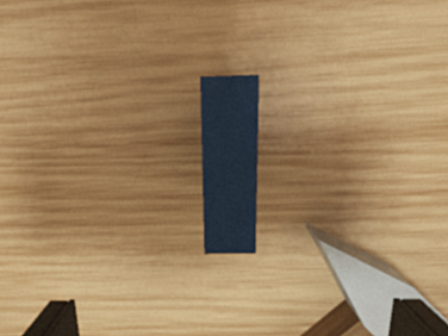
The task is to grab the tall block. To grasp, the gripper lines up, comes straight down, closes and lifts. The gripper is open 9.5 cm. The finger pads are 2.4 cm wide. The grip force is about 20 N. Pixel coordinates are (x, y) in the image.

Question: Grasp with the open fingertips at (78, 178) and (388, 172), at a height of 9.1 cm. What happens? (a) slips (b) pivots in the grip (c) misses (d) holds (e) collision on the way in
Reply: c
